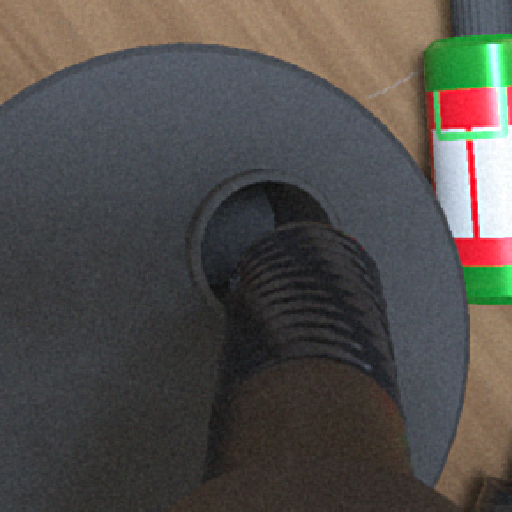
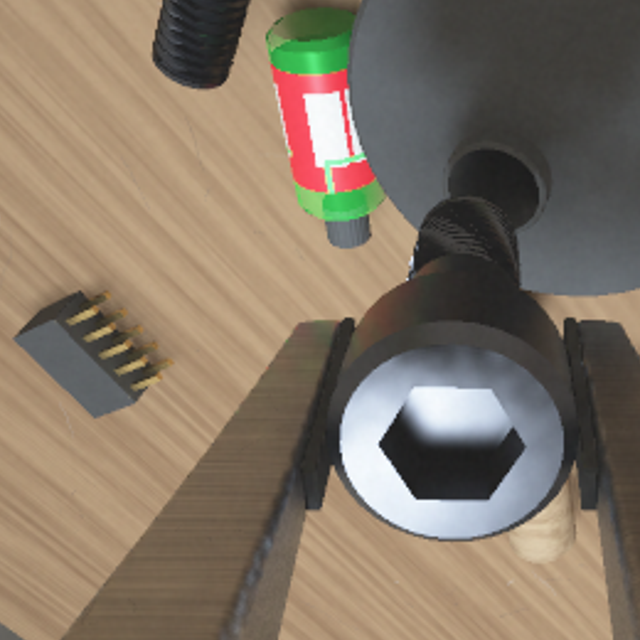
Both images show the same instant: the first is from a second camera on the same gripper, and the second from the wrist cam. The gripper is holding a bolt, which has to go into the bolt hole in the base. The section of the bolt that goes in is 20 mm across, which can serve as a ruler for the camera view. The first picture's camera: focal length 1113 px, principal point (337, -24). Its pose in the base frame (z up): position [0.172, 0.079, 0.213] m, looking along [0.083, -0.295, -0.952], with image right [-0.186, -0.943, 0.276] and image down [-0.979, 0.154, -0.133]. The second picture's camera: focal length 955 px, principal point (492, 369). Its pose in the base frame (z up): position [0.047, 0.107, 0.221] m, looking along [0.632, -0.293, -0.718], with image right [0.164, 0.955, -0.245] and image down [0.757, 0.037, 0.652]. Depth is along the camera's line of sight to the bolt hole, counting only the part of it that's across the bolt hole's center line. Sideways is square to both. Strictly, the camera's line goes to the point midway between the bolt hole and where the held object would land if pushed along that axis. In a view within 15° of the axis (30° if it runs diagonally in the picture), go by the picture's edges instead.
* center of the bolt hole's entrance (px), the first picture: (269, 250)
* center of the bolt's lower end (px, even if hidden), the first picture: (304, 292)
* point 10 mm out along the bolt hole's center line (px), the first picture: (285, 257)
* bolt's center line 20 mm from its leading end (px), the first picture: (306, 372)
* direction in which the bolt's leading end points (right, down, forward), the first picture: [-0.04, -0.16, 0.99]
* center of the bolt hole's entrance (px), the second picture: (493, 191)
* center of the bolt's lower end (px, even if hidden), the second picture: (467, 243)
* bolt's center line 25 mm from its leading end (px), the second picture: (464, 288)
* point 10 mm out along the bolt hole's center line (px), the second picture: (481, 216)
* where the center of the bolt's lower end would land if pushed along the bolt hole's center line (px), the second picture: (496, 181)
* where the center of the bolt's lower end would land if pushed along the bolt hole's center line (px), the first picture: (264, 269)
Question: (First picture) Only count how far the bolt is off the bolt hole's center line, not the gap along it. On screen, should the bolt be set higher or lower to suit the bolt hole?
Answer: higher
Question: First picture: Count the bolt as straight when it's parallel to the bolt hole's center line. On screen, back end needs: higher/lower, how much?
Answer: Higher, 17°
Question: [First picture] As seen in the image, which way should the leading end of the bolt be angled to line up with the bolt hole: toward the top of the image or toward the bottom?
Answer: bottom
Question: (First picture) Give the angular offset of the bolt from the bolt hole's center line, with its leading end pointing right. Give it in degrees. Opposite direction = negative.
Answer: 13
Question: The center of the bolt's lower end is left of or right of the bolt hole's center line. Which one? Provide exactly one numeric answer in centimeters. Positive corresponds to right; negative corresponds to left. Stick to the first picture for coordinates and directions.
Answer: -0.1
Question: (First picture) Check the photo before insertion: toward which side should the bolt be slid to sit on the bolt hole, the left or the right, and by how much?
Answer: The right, 1 mm
